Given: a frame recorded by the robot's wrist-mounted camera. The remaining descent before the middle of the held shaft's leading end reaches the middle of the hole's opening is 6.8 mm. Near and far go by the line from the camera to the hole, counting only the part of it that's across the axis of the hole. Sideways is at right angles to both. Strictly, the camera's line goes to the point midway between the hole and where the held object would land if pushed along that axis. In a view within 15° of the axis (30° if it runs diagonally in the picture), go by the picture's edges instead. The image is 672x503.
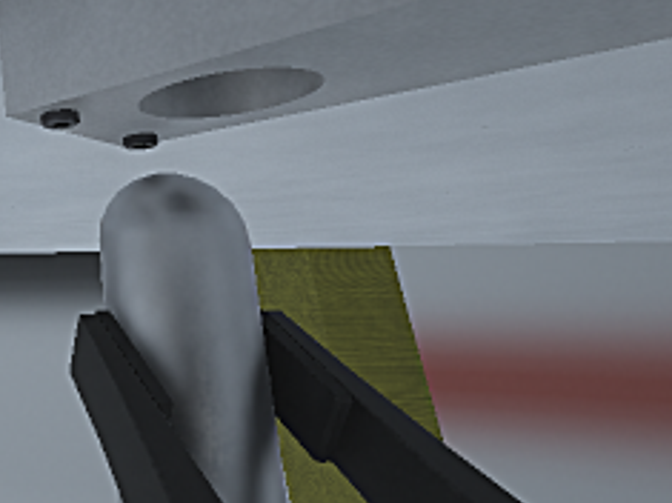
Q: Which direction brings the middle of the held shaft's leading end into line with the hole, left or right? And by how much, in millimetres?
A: 10 mm right

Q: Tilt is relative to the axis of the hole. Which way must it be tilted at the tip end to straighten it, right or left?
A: left

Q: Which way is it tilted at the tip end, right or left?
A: right

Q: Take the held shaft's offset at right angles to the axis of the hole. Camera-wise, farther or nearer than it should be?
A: Farther

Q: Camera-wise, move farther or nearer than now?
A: Nearer

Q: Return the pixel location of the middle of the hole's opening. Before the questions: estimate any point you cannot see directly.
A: (225, 96)

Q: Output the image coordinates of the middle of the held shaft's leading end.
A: (164, 175)

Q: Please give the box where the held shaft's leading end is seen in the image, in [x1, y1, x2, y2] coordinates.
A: [150, 172, 179, 177]

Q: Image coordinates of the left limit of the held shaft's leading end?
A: (150, 175)

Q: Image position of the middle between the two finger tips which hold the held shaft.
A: (170, 336)

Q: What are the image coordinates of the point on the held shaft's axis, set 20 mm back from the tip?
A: (178, 305)

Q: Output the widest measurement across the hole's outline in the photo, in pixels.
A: 188

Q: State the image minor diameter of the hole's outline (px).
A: 44

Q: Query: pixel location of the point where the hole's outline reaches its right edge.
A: (324, 82)

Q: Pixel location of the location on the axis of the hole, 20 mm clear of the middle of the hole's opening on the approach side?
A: (257, 247)

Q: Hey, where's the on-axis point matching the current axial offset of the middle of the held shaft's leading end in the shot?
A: (236, 144)

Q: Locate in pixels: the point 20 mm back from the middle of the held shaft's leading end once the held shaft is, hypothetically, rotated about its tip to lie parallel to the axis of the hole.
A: (186, 305)

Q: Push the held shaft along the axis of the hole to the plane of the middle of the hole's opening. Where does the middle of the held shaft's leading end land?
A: (157, 134)
